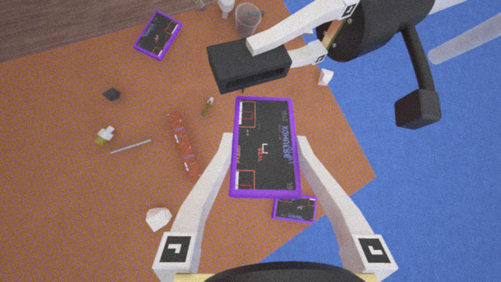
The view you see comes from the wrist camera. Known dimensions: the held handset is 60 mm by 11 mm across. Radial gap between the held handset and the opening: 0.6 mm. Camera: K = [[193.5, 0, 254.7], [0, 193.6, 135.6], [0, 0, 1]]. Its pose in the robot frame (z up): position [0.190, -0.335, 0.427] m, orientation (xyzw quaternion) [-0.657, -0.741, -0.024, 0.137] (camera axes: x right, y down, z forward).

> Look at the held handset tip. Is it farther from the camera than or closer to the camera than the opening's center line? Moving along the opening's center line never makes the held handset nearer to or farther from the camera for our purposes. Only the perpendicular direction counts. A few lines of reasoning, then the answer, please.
Tip at (263, 99), opening at (256, 78)
Gap along the axis ≈ 15.8 mm
Pushed straight in, it lands at (258, 87)
Its miss has a component of 8.9 px farther from the camera
Scale that way ≈ 0.49 px/mm
Offset = 8.9 / 0.49 = 18.2 mm
So: farther
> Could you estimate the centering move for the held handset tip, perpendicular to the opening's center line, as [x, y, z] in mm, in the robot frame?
[-0.8, -7.0, 17.0]
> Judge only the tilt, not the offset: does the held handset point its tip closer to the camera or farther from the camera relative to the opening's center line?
farther
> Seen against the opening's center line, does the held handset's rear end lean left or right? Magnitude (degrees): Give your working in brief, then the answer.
Tip at (263, 99)
50 mm back along its center line: (264, 141)
If it were straight, that would be at (282, 142)
The difference has a component of 15.7 px left
At about 1.04 px/mm, that's 15.7 / 1.04 = 15.1 mm
Its rear end leans asin(15.1 / 50) = 18° that way, so its tip points right
So: 18° left
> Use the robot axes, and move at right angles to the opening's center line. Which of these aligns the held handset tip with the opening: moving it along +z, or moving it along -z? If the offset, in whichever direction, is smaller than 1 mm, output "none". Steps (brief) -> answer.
Move right ≈ 1.3 mm, along [-0.46, 0.80, 0.39]
Move farther from the camera ≈ -18.3 mm, along [0.01, 0.44, -0.90]
z: 1.3 × 0.39 + -18.3 × -0.9 = 17.0 mm
So: +z
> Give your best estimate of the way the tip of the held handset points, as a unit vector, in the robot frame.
[-0.95, -0.01, -0.33]
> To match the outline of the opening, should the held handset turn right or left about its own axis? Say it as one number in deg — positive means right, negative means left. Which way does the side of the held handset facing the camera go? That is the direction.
2
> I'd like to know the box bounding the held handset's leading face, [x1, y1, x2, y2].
[236, 96, 290, 102]
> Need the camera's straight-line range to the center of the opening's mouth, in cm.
20.0 cm
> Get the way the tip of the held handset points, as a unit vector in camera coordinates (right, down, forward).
[0.01, -0.88, 0.47]
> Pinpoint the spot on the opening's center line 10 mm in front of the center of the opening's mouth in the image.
(259, 86)
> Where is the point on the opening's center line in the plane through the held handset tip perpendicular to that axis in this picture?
(261, 91)
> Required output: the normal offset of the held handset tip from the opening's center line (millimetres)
18.4
